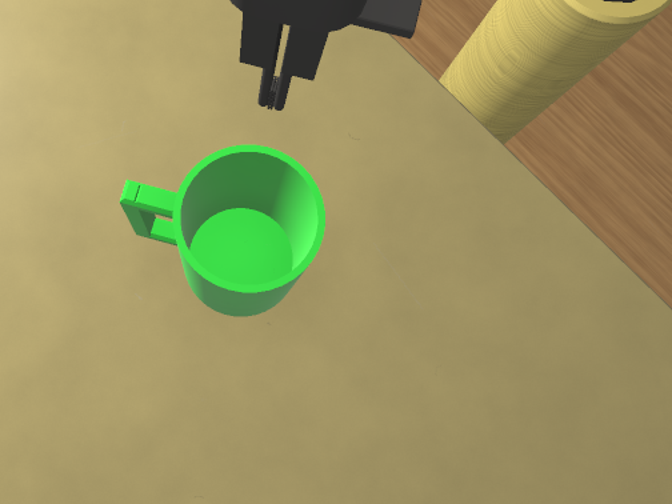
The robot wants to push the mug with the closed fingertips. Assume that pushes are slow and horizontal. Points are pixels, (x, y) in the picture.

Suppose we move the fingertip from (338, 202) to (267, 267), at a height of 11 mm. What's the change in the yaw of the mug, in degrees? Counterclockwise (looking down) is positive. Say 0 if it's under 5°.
-23
